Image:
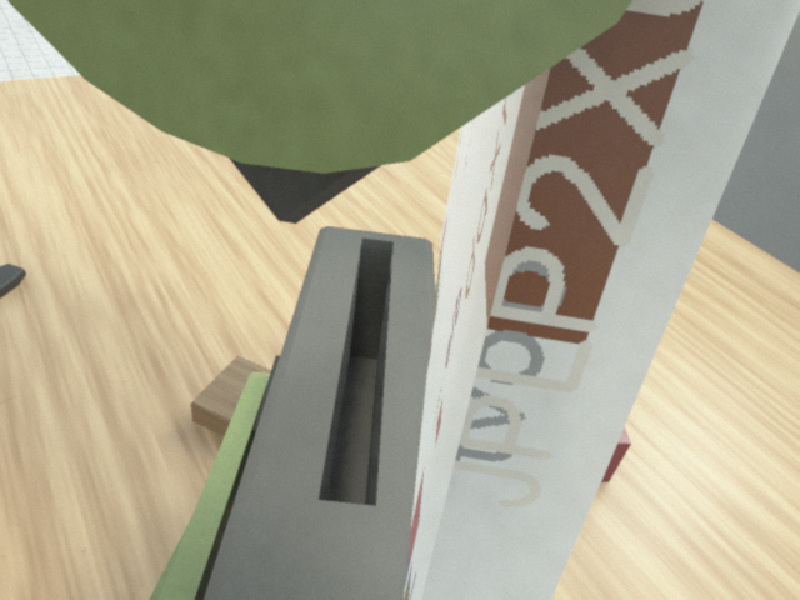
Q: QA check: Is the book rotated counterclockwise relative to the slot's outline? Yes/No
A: No
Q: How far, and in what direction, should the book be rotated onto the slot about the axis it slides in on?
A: 5 degrees counterclockwise
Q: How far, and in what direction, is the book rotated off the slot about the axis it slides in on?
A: 5 degrees clockwise
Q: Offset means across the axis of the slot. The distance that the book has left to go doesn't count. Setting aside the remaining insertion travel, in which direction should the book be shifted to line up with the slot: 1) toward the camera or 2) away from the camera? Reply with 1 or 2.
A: 2
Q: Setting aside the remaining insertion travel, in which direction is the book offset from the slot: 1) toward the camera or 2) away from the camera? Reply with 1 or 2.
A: 1
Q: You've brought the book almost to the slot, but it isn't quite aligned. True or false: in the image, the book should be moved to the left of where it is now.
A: True
